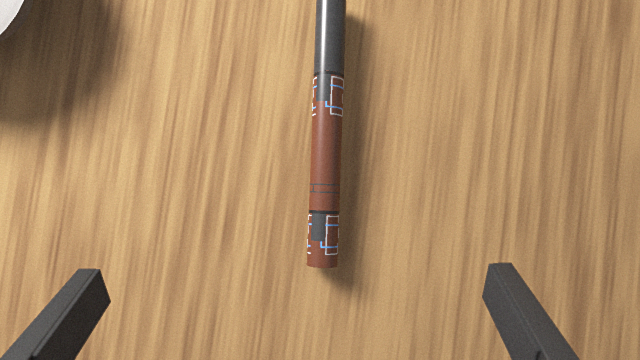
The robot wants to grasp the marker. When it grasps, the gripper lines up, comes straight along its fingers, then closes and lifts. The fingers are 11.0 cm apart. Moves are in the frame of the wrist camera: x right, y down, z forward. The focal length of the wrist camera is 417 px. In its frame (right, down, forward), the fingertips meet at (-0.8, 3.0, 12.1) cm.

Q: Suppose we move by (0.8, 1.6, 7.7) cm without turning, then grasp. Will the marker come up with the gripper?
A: No.
